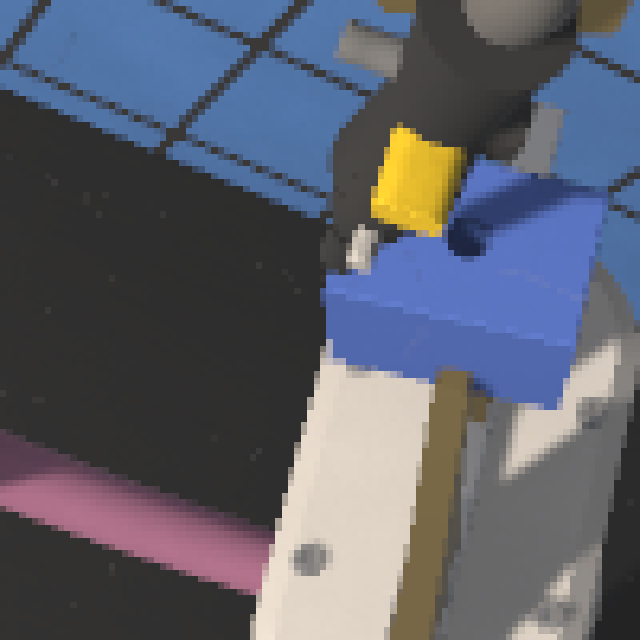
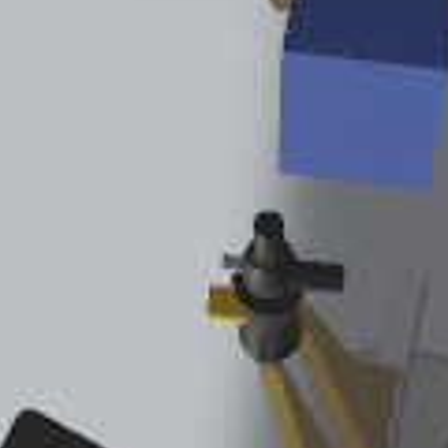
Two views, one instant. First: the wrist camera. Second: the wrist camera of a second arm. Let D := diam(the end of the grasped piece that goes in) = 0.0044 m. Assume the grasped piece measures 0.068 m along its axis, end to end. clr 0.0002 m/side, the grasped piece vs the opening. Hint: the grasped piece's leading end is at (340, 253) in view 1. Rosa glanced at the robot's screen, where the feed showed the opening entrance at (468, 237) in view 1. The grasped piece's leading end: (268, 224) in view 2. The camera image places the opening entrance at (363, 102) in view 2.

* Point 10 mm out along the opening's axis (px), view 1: (472, 198)
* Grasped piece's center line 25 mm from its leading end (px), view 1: (399, 165)
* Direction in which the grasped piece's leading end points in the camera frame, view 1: [-0.30, 0.28, 0.91]
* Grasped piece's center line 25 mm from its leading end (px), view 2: (269, 280)
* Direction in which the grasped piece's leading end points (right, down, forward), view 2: [0.10, -0.40, -0.91]
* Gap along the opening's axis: 14.8 mm
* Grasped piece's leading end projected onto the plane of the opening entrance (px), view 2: (269, 157)
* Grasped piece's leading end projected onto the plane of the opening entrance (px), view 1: (343, 307)

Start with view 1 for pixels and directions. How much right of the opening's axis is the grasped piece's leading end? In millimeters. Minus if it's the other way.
-13.1

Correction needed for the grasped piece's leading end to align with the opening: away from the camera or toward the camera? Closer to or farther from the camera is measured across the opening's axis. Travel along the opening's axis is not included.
Away

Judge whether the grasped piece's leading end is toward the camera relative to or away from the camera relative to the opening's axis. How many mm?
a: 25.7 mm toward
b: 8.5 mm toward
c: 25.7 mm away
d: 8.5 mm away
b

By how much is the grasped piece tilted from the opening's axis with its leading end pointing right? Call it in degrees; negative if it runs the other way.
-13.1

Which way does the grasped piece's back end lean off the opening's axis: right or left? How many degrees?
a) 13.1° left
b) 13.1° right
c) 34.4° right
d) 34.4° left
b

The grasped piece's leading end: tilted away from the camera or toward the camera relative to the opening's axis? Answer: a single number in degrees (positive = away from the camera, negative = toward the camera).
+4.3

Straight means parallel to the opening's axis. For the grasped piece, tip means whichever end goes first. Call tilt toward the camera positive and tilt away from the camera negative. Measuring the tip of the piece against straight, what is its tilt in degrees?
-4.3°
